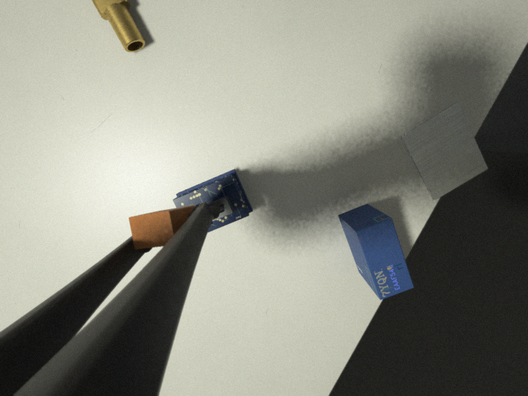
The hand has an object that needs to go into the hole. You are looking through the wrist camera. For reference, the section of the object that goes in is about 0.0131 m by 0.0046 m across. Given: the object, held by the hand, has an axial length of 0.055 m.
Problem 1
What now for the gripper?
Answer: Tilt the object's back end 18.8° right and 6.0° down in the image, pivoting on its tip. Turn it 11.4° counterclockwise, as seen from its back end. Move the object 1.6 mm down in the image. Then push it straight in.
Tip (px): (213, 211)
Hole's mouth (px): (215, 210)
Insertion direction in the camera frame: [-0.02, -0.21, 0.98]
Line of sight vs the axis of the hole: 17.8°
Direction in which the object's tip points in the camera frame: [0.30, -0.10, 0.95]
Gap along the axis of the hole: 7.5 mm
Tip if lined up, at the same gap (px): (213, 214)
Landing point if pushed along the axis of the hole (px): (215, 208)
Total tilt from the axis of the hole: 19.8°
